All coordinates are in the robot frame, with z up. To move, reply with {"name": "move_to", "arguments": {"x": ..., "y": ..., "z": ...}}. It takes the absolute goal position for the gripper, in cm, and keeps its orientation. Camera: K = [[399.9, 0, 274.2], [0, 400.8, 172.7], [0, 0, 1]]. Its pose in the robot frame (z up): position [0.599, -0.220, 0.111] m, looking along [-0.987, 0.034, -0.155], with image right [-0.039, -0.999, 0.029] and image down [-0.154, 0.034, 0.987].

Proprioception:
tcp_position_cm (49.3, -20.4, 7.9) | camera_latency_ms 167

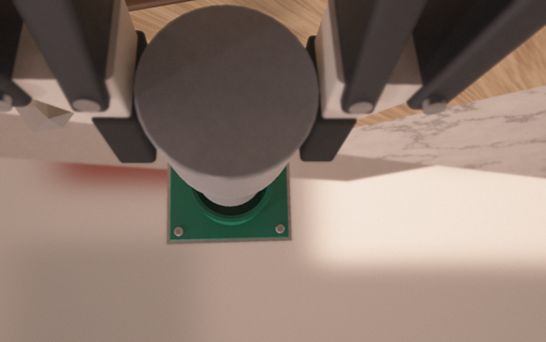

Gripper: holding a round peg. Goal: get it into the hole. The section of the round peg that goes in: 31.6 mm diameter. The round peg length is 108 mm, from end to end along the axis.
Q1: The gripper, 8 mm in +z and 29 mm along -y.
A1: {"name": "move_to", "arguments": {"x": 49.3, "y": -23.3, "z": 8.7}}
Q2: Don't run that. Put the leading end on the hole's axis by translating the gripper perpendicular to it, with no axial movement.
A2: {"name": "move_to", "arguments": {"x": 49.3, "y": -20.5, "z": 8.0}}
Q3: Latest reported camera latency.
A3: 167 ms
